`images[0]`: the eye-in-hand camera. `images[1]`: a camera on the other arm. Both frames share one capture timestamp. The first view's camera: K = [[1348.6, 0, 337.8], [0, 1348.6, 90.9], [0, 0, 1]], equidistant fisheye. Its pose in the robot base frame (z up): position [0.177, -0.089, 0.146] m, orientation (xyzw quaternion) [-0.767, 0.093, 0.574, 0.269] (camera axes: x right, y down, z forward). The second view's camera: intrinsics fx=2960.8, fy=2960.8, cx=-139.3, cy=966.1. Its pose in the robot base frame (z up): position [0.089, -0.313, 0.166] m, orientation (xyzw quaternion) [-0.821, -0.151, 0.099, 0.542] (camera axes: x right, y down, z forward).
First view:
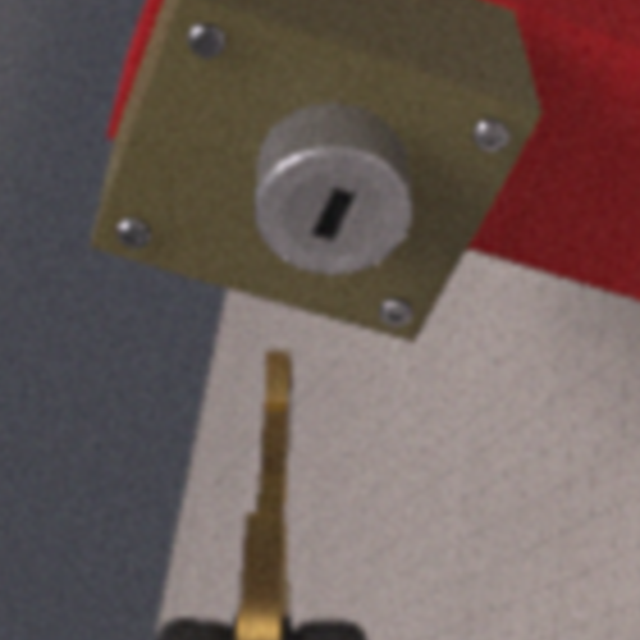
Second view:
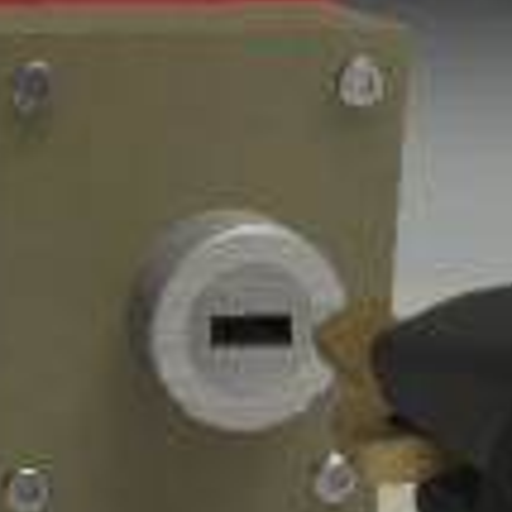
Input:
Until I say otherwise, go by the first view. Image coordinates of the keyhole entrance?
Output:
(333, 214)

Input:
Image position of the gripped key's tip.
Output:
(279, 357)

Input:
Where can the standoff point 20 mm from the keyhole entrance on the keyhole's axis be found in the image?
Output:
(334, 308)

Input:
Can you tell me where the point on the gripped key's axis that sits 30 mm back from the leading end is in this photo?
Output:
(268, 566)

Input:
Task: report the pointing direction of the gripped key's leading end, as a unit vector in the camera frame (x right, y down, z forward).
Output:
[0.01, -0.56, 0.83]

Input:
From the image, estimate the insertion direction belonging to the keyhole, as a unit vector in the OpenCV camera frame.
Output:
[-0.01, -0.51, 0.86]

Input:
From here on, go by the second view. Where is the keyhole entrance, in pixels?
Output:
(250, 330)

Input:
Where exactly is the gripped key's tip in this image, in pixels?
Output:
(347, 321)

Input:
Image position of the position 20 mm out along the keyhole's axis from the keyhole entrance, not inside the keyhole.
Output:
(305, 369)

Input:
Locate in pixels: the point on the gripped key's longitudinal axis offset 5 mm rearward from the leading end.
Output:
(360, 331)

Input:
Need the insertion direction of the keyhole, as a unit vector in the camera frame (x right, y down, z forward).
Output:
[-0.15, -0.39, 0.91]

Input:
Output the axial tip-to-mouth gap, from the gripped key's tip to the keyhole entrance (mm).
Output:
32.2 mm

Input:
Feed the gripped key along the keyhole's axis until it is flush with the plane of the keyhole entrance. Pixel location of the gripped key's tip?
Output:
(255, 262)

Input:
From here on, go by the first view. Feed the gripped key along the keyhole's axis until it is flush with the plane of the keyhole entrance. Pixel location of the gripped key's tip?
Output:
(285, 198)

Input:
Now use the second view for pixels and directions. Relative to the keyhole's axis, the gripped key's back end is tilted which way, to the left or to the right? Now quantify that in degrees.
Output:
Left, 3°

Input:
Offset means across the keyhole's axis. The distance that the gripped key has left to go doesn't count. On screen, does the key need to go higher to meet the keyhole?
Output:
No

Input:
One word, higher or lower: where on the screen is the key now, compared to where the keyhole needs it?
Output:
higher

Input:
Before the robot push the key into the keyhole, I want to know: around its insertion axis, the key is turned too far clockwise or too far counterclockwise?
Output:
Too far counterclockwise
